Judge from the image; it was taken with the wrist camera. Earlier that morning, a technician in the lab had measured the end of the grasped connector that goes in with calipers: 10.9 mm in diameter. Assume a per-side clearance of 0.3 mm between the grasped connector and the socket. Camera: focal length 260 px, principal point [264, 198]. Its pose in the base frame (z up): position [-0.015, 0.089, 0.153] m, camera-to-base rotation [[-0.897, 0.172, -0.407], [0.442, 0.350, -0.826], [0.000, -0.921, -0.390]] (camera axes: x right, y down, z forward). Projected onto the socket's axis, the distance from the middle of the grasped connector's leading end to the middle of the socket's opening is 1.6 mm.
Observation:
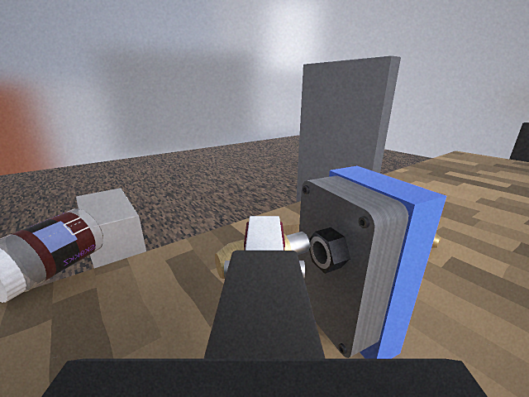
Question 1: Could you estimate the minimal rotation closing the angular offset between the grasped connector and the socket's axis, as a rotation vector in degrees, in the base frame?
[0, 0, 0]
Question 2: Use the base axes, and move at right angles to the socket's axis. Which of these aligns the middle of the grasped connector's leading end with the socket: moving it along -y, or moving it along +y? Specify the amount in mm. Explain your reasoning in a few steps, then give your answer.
Move down in the image ≈ 7.4 mm, along [0.00, 0.64, -0.77]
Move farther from the camera ≈ -6.4 mm, along [0.00, -0.77, -0.64]
y: 7.4 × 0.64 + -6.4 × -0.77 = 9.7 mm
Answer: +y, 9.7 mm
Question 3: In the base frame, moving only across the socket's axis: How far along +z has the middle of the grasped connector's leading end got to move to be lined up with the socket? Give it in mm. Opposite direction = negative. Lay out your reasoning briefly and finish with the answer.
Move down in the image ≈ 7.4 mm, along [0.00, 0.64, -0.77]
Move farther from the camera ≈ -6.4 mm, along [0.00, -0.77, -0.64]
z: 7.4 × -0.77 + -6.4 × -0.64 = -1.6 mm
Answer: -1.6
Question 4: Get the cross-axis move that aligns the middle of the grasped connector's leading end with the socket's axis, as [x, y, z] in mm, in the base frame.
[0.0, 9.7, -1.6]
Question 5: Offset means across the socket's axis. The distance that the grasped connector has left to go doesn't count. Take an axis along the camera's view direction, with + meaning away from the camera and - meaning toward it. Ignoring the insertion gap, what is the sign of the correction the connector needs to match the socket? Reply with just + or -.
-
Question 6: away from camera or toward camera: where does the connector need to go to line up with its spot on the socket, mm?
toward camera, 6.4 mm
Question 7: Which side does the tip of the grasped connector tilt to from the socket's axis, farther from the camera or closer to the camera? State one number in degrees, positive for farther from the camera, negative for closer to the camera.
0
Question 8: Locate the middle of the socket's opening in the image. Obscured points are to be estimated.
[319, 252]
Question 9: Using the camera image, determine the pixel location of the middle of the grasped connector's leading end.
[306, 241]
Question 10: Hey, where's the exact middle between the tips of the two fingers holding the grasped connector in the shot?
[264, 250]
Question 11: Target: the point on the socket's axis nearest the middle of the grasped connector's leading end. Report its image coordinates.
[317, 253]
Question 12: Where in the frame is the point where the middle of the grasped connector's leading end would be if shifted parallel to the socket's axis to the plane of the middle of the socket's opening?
[308, 240]
